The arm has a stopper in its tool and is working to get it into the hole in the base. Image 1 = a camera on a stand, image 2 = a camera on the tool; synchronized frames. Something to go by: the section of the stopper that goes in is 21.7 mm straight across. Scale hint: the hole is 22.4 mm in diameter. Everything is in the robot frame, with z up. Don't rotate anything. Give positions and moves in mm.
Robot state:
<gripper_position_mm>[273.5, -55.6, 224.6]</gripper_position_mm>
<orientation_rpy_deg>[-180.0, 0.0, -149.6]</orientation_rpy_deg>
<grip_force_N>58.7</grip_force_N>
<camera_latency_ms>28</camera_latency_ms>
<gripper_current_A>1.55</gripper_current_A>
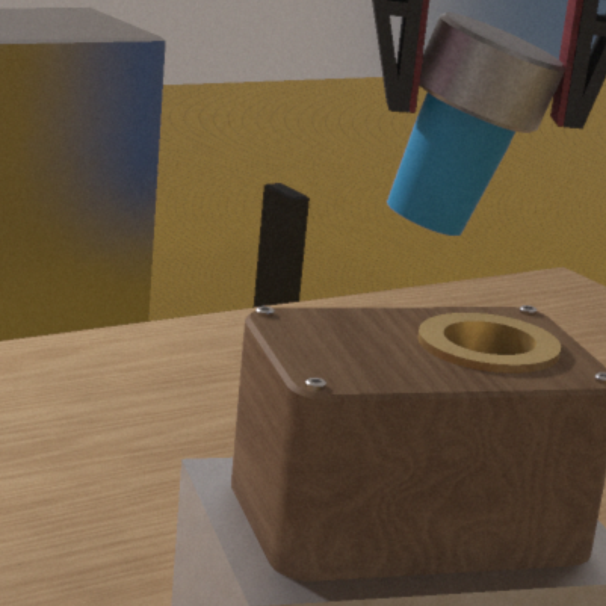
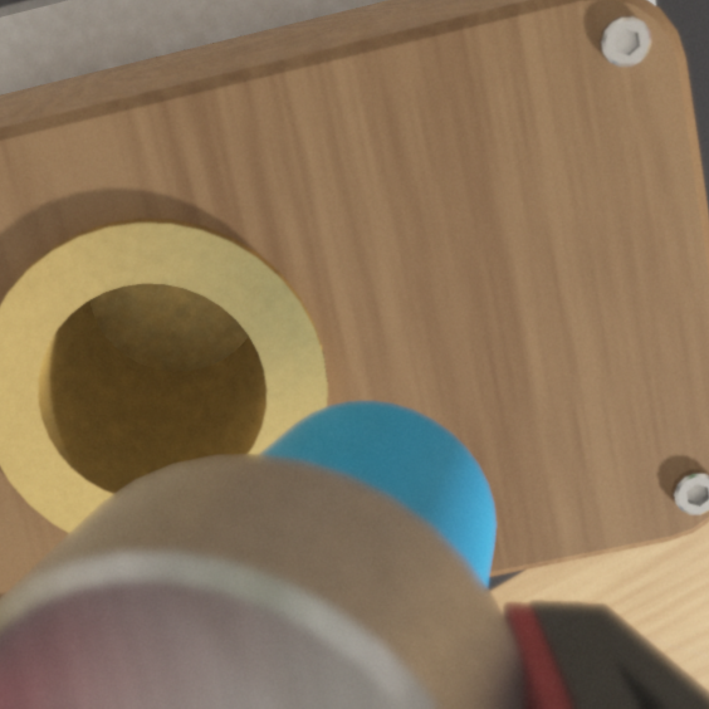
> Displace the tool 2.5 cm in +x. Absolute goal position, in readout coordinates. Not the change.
[298.5, -55.6, 224.6]
